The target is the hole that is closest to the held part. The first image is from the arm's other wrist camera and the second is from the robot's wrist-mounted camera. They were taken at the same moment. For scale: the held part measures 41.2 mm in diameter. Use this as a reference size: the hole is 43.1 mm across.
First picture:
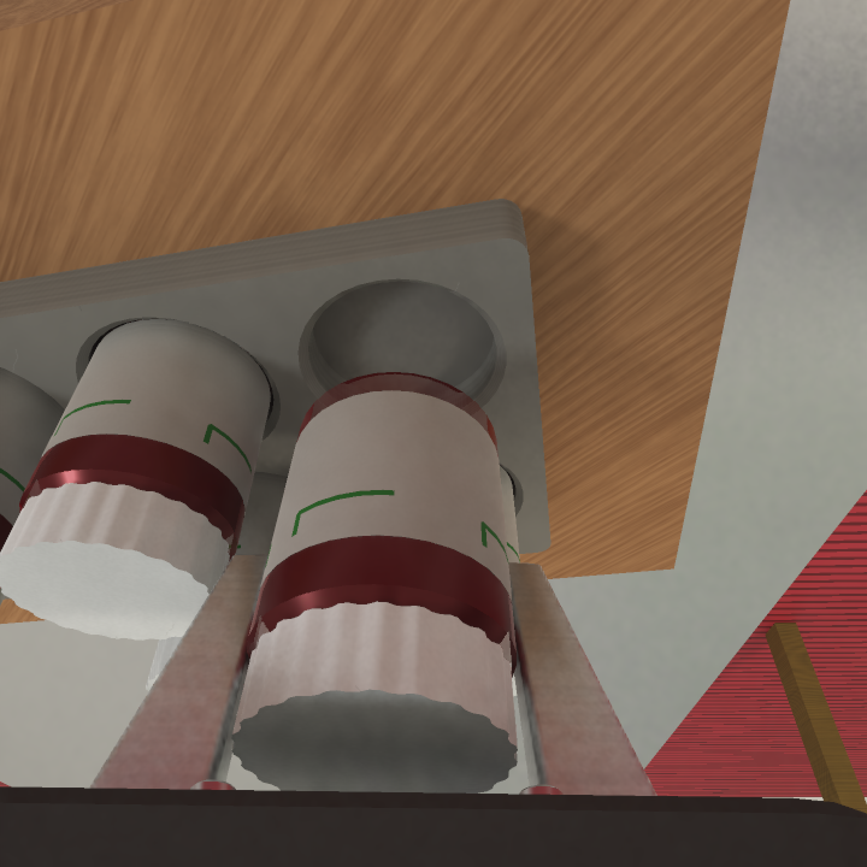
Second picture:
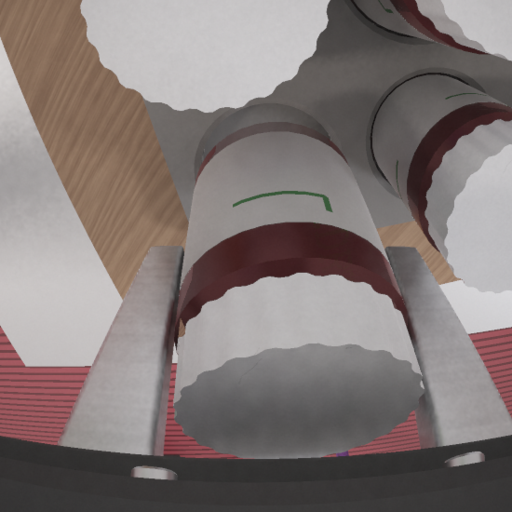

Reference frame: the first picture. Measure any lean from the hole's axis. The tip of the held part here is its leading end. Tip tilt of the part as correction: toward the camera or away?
As correction, the tip should be tilted 7° toward the camera.
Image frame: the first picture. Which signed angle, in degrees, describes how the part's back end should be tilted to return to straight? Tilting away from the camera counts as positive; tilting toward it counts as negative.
+7°
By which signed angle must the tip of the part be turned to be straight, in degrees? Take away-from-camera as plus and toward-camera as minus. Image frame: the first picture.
-7°
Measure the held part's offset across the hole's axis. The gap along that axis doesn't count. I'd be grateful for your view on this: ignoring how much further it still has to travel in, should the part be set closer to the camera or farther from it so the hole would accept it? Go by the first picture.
closer
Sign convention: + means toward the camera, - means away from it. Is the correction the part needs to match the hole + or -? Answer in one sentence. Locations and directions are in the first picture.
The correction is +.
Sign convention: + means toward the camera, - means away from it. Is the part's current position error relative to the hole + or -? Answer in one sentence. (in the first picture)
The error is -.
